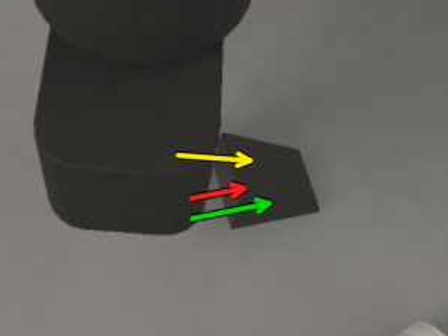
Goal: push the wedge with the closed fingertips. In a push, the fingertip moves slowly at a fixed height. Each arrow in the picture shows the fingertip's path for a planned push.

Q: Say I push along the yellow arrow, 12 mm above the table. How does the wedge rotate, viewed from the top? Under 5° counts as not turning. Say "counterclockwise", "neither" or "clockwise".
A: clockwise
